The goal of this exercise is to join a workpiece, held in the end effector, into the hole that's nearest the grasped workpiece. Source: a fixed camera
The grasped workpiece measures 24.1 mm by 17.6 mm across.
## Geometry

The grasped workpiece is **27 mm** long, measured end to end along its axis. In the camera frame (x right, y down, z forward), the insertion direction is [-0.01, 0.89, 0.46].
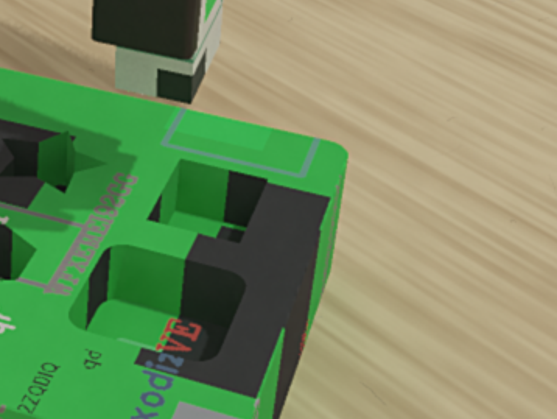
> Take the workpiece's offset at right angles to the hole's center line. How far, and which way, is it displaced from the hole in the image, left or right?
12.1 mm left

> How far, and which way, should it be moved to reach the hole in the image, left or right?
12.1 mm right

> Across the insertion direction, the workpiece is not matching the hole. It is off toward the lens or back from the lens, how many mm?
Back from the lens, 2.9 mm.

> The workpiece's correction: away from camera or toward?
Toward the camera.

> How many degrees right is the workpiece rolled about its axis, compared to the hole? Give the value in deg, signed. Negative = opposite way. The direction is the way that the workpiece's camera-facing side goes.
0

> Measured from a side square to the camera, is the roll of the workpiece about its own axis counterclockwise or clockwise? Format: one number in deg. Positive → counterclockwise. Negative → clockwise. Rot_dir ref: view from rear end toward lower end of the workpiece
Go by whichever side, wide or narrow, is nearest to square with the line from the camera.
-15

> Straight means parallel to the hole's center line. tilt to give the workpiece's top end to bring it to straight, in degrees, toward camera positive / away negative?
-8°

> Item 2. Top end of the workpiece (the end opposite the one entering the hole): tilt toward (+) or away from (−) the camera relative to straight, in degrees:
8°
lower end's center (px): (168,65)
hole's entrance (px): (208,199)
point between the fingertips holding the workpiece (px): (166,10)
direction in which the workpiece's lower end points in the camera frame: [0.05, 0.82, 0.57]
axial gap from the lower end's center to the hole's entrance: 32.9 mm
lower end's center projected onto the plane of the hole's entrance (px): (157,186)
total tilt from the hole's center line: 8°
